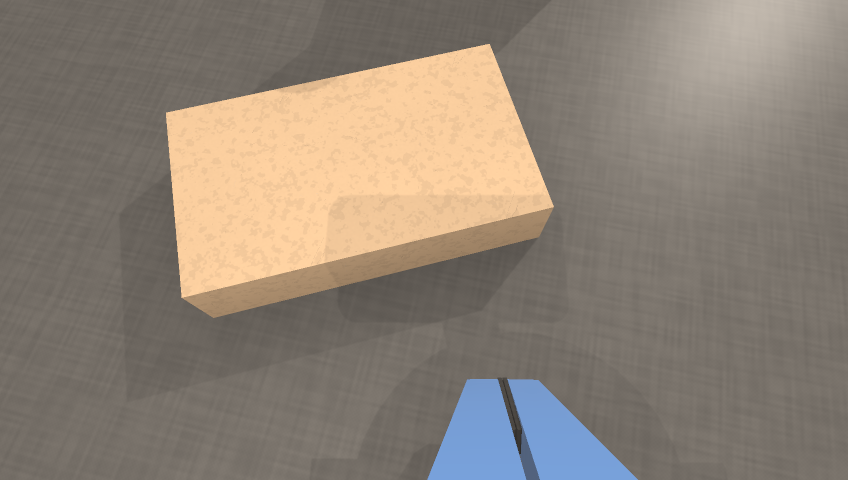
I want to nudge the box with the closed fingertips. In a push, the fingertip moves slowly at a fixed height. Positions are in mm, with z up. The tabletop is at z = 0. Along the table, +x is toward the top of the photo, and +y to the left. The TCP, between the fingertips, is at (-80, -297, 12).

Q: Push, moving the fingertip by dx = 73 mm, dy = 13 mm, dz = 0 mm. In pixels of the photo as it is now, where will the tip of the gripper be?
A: (445, 138)

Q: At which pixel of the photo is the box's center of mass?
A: (356, 176)

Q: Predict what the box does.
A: It slides, and turns counterclockwise by about 30° (seen from above).
